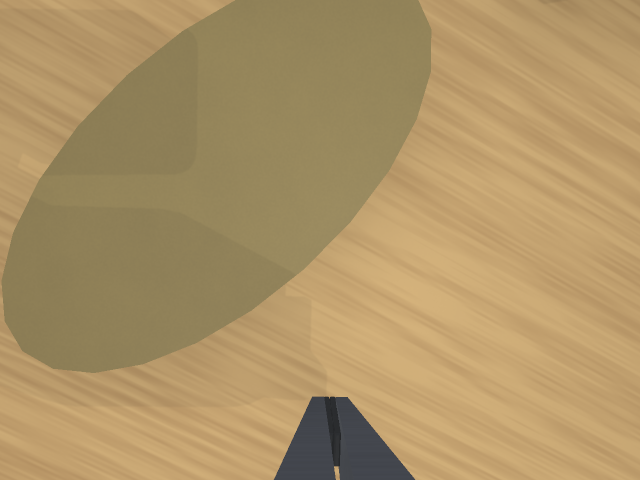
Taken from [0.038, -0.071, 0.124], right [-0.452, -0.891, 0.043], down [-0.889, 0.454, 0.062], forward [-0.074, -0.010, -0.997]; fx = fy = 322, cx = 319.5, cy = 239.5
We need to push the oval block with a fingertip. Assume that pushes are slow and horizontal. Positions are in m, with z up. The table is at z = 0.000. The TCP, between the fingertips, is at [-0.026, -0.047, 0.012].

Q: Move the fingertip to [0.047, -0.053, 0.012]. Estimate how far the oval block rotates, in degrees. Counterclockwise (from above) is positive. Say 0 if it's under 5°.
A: 0

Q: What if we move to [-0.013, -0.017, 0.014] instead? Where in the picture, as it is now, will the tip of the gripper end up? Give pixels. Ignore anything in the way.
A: [236, 419]

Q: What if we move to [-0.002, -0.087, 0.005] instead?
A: [392, 295]
